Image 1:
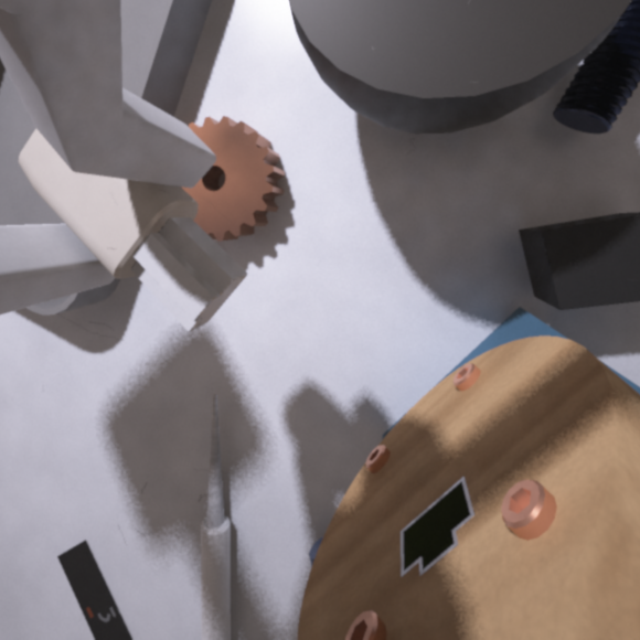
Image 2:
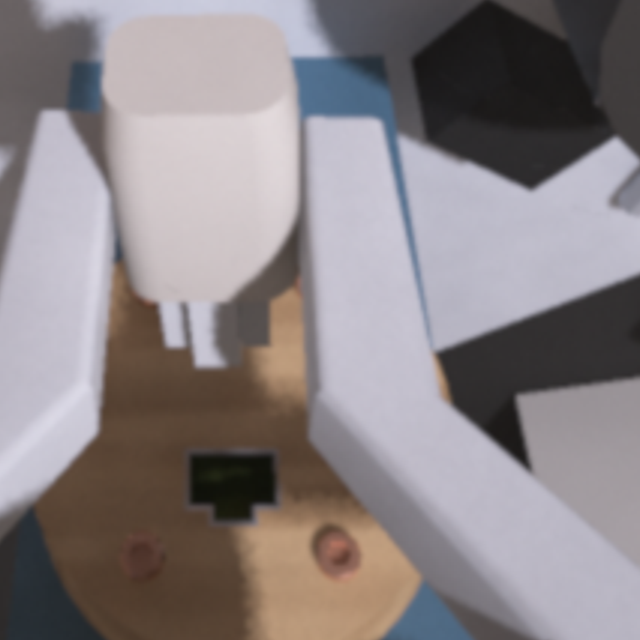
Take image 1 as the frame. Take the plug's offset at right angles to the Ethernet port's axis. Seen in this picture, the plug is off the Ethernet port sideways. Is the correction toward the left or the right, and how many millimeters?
Toward the right, 1 mm
